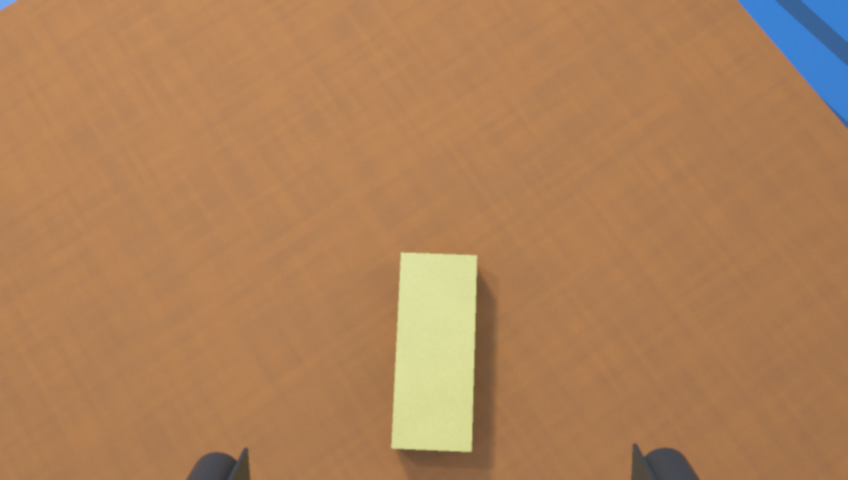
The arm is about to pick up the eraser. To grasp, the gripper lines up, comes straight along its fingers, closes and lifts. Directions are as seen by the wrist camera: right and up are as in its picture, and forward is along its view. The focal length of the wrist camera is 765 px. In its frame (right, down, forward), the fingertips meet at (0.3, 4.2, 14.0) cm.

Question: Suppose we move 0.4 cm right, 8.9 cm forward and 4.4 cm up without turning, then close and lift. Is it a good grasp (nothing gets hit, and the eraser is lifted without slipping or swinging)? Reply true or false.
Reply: false

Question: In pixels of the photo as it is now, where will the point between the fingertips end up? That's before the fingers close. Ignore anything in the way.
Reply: (447, 235)

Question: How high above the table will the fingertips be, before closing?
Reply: 2.1 cm
